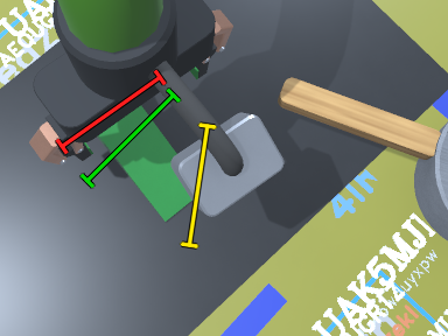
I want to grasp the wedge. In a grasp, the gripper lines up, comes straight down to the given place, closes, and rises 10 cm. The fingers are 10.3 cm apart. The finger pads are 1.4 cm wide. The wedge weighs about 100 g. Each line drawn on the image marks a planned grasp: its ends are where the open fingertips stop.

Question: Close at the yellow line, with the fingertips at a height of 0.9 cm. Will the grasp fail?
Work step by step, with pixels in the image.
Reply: Open fingertips: (189, 245) and (207, 126)
Way in: clear.
The fingers overlap it by 0.1 cm from their tips.
They only catch its edge, so the first finger pushes it aside.
Answer: Yes
